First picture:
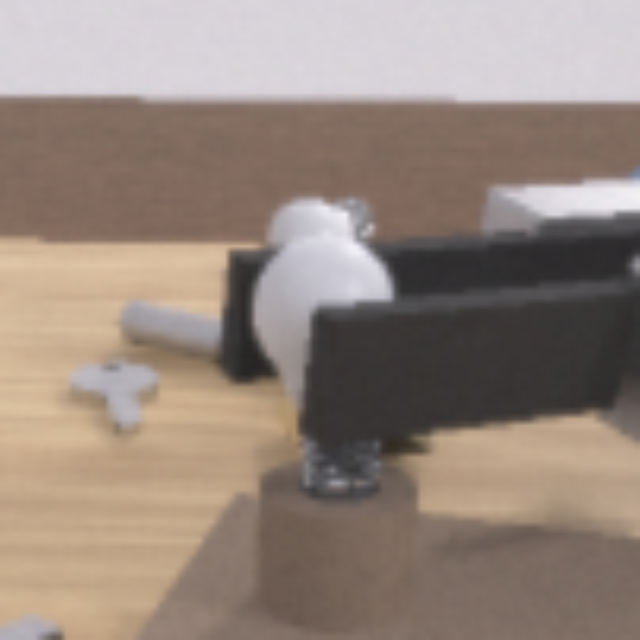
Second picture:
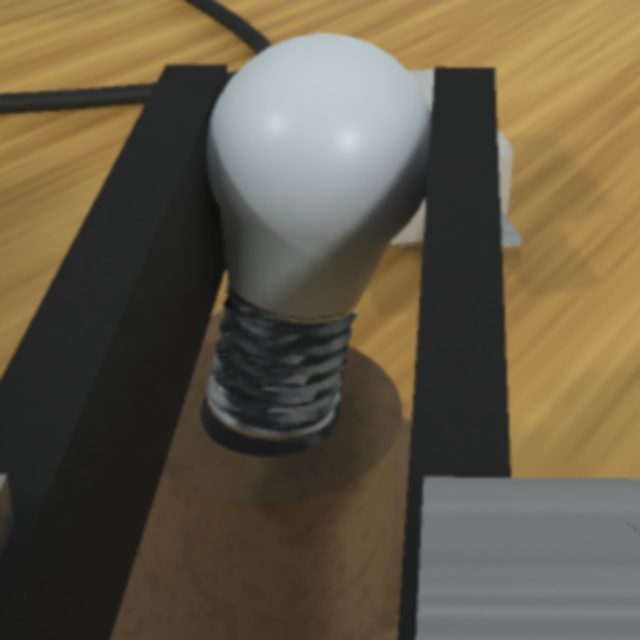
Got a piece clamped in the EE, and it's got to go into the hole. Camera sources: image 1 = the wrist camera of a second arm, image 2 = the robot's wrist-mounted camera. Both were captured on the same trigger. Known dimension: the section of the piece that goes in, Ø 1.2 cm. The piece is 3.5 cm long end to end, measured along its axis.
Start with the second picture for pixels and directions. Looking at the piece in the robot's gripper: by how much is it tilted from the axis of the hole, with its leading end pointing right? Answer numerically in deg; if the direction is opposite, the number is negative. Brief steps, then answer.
Leading end at (270, 405)
30 mm back along its center line: (334, 91)
If it were straight, that would be at (282, 99)
The difference has a component of 51.7 px right
At about 11.92 px/mm, that's 51.7 / 11.92 = 4.3 mm
Its tail end leans asin(4.3 / 30) = 8° that way, so its leading end points left
=> -8
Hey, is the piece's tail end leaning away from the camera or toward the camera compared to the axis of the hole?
away
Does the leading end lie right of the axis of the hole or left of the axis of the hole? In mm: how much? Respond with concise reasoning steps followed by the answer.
Leading end at (270, 405), hole at (271, 409)
Gap along the axis ≈ 1.1 mm
Pushed straight in, it lands at (270, 415)
Its miss has a component of 0.5 px left
Scale that way ≈ 11.18 px/mm
Offset = 0.5 / 11.18 = 0.0 mm
=> 0.0 mm
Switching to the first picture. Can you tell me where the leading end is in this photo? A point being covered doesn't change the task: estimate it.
(344, 478)
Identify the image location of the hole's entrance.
(338, 486)
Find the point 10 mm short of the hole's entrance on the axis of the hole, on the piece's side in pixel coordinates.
(342, 420)
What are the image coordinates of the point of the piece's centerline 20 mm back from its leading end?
(327, 343)
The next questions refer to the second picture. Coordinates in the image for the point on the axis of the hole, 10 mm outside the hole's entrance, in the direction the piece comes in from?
(274, 313)
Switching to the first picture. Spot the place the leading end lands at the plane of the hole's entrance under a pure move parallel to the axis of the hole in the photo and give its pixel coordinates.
(343, 485)
